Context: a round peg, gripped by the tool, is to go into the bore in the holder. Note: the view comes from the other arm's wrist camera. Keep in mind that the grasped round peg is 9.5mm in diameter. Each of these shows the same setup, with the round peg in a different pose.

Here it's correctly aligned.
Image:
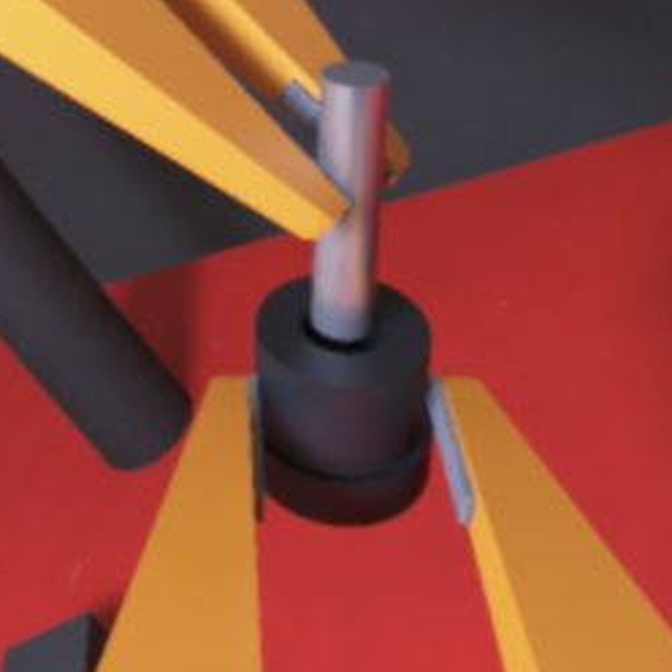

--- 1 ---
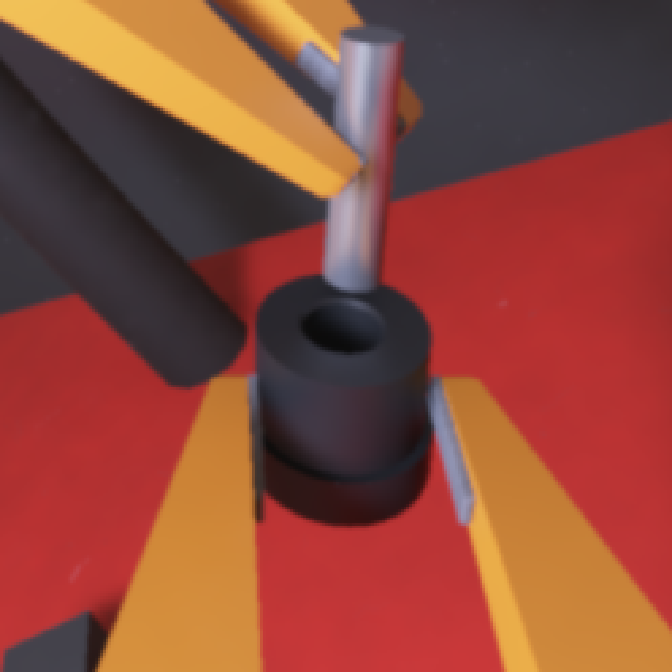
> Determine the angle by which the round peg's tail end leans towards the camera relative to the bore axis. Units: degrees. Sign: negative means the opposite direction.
-3

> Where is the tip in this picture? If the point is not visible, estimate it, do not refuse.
(352, 274)

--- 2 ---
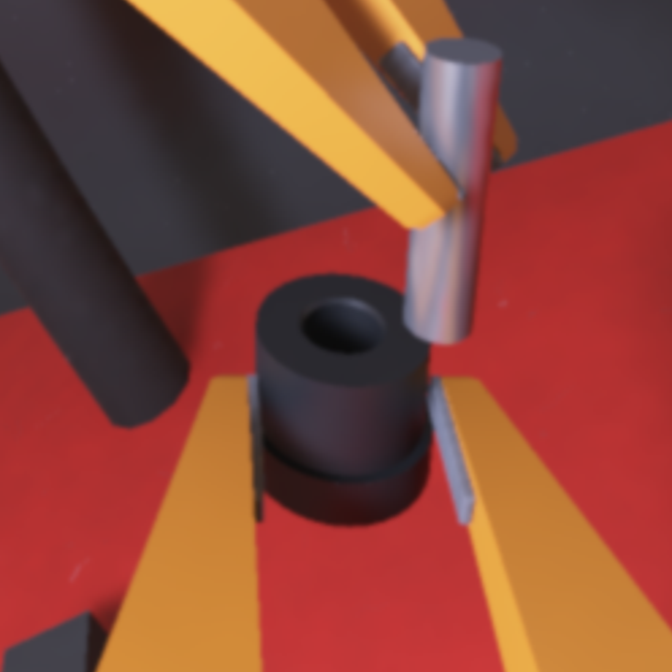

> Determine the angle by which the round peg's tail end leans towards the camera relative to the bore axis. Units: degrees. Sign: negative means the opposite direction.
0

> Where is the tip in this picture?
(438, 321)

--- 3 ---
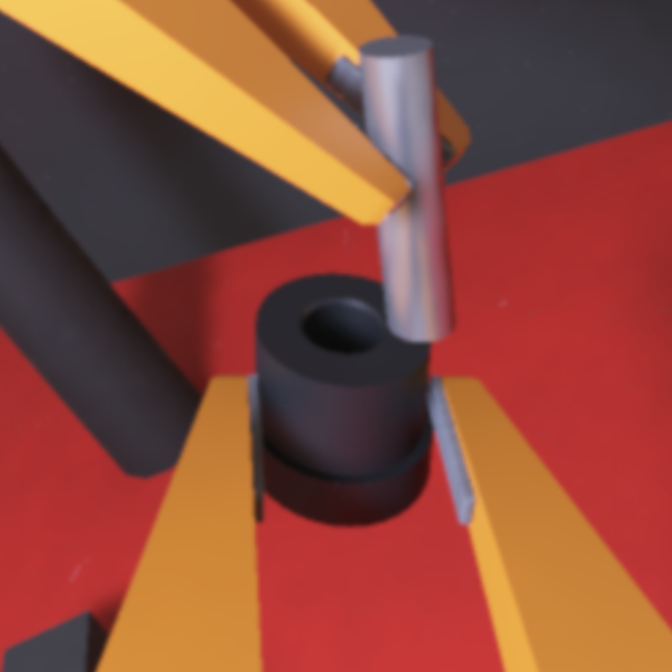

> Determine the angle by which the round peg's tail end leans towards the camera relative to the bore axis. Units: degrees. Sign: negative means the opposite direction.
-3

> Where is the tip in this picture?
(421, 321)

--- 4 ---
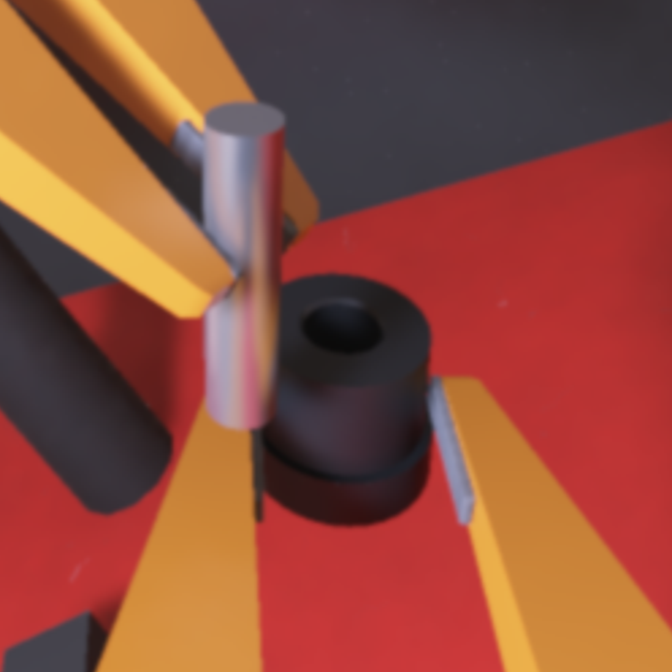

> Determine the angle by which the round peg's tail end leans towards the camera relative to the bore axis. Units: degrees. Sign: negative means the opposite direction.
0

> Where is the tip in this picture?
(241, 401)

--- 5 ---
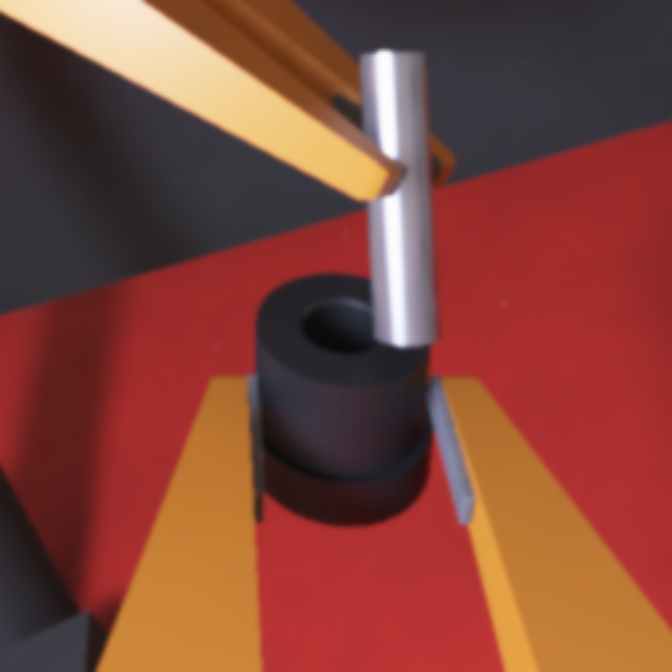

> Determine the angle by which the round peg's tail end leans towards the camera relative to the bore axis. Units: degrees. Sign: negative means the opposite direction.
-24

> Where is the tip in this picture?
(407, 336)
